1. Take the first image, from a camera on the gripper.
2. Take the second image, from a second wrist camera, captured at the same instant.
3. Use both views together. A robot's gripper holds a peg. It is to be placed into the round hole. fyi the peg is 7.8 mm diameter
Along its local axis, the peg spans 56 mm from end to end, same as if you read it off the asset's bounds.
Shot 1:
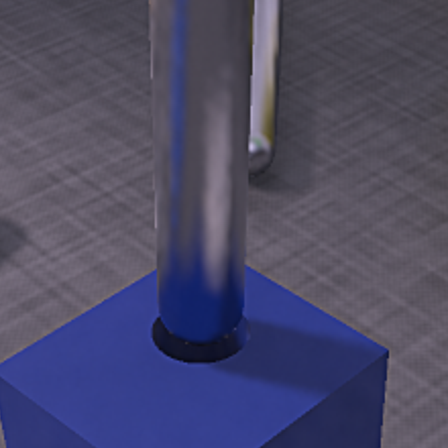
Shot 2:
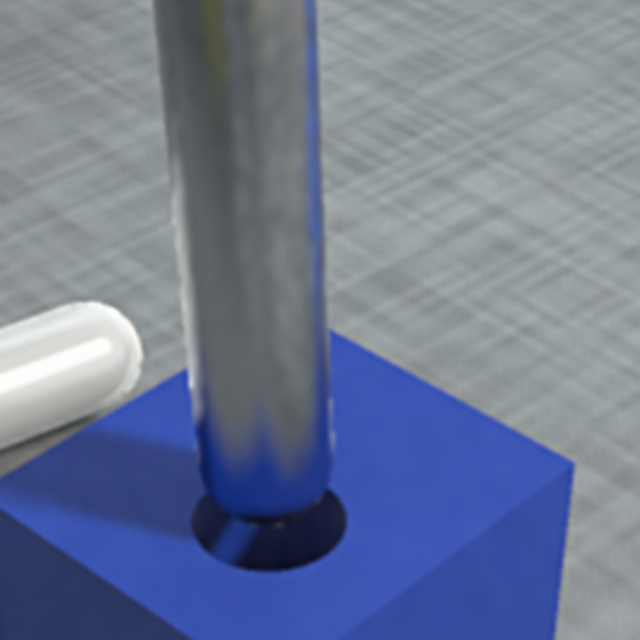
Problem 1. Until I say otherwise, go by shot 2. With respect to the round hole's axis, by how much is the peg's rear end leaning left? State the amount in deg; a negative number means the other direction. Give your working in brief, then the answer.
Tip at (269, 509)
30 mm back along its center line: (237, 33)
If it were straight, that would be at (260, 33)
The difference has a component of 23.5 px left
At about 20.84 px/mm, that's 23.5 / 20.84 = 1.1 mm
Its rear end leans asin(1.1 / 30) = 2° that way, so its tip points right
Answer: 2
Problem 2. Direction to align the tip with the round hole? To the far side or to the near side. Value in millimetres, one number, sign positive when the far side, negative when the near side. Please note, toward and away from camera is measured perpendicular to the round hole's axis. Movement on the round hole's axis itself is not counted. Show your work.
Shot 2: tip at (269, 509), round hole at (269, 520)
Shot 1: tip at (200, 334), round hole at (201, 330)
Let g be the gap along the axis, d the offset away from shot 2's camera, and s the offset to the right in shot 2
s ≈ 0.0 mm
In shot 2 it looks 0.6 mm out along the axis: 0.76 g + 0.65 d = 0.6
In shot 1 it looks -0.3 mm out along the axis: 0.76 g - 0.65 d + 0.03 s = -0.3
Solving: g = 0.2 mm, d = 0.7 mm
Answer: -0.7
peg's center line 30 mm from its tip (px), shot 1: (201, 33)
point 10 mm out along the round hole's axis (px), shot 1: (196, 243)
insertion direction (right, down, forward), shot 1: [-0.03, 0.71, 0.70]
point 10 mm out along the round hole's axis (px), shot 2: (266, 381)
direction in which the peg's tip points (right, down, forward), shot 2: [0.01, 0.74, 0.67]
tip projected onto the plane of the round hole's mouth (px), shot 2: (269, 511)
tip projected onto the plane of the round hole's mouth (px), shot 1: (200, 336)
